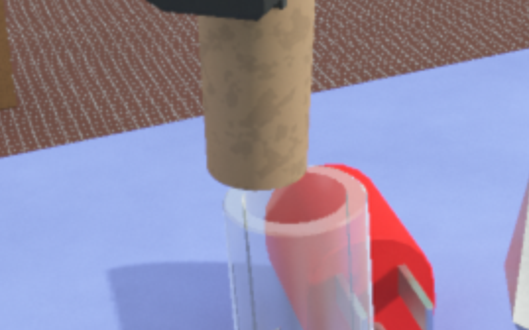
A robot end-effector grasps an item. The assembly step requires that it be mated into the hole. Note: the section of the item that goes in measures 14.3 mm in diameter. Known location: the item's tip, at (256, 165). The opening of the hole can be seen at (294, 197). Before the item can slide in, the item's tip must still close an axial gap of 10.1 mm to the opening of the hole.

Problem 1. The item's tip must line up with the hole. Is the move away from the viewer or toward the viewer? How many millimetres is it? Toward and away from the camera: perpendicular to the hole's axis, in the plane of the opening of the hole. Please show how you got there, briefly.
Tip at (256, 165), hole at (294, 197)
Gap along the axis ≈ 10.1 mm
Pushed straight in, it lands at (262, 231)
Its miss has a component of 31.8 px toward the viewer
Scale that way ≈ 3.66 px/mm
Offset = 31.8 / 3.66 = 8.7 mm
So: away, 8.7 mm
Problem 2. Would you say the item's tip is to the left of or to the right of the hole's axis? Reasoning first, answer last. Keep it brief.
Tip at (256, 165), hole at (294, 197)
Gap along the axis ≈ 10.1 mm
Pushed straight in, it lands at (262, 231)
Its miss has a component of 34.6 px to the left
Scale that way ≈ 7.36 px/mm
Offset = 34.6 / 7.36 = 4.7 mm
So: left
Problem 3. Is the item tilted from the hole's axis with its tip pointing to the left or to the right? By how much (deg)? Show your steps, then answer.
Tip at (256, 165)
10 mm back along its center line: (256, 97)
If it were straight, that would be at (251, 95)
The difference has a component of 5.1 px to the right
At about 7.88 px/mm, that's 5.1 / 7.88 = 0.6 mm
Its tail end leans asin(0.6 / 10) = 3° that way, so its tip points to the left
So: left, 3°
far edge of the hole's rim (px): (292, 172)
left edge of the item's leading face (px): (206, 165)
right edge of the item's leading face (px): (307, 164)
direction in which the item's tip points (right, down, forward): [0.04, 0.87, 0.49]
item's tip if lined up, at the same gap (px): (290, 132)
